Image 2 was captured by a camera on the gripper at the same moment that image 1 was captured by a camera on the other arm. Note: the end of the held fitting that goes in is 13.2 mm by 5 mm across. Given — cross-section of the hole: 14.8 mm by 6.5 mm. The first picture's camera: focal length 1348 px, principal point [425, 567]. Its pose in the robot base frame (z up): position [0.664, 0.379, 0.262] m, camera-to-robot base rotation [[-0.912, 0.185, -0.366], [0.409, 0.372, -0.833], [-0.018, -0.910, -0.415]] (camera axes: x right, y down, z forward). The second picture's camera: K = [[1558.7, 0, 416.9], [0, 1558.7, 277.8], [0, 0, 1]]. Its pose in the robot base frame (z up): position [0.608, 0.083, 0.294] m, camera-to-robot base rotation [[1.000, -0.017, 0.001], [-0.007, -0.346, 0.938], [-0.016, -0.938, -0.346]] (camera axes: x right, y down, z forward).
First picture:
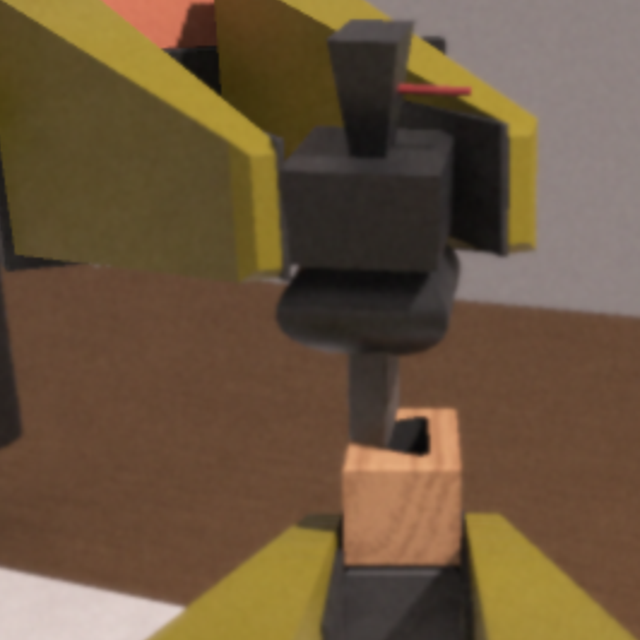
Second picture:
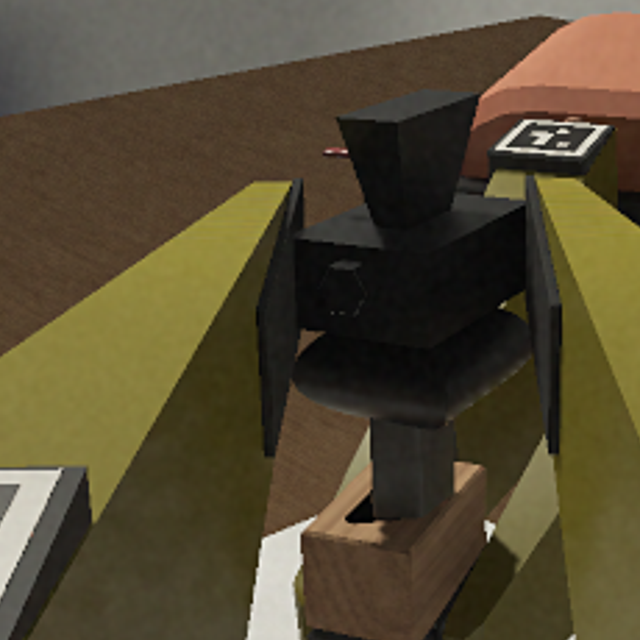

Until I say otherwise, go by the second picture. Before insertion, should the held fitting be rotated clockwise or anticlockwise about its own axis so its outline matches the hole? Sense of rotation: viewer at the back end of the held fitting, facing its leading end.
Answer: Anticlockwise

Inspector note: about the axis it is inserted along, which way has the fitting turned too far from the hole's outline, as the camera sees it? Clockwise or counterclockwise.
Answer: clockwise
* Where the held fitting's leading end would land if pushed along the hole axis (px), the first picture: [373, 432]
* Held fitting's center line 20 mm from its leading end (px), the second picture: [416, 328]
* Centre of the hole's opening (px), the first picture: [402, 435]

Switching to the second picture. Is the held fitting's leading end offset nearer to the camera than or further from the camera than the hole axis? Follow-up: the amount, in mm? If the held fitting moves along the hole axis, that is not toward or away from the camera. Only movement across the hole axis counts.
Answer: 2.4 mm nearer

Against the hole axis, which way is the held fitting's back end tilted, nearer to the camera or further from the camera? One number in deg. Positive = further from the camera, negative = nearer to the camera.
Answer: +4

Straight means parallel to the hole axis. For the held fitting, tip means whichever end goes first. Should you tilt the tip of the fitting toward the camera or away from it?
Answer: away
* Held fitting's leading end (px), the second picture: [420, 500]
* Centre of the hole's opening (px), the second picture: [395, 496]
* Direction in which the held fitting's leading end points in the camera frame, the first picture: [-0.02, 0.88, 0.47]
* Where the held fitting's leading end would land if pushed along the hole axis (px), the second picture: [420, 505]
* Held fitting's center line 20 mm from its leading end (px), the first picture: [373, 261]
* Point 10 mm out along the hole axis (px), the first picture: [402, 353]
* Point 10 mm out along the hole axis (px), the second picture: [392, 415]
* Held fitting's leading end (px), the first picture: [373, 428]
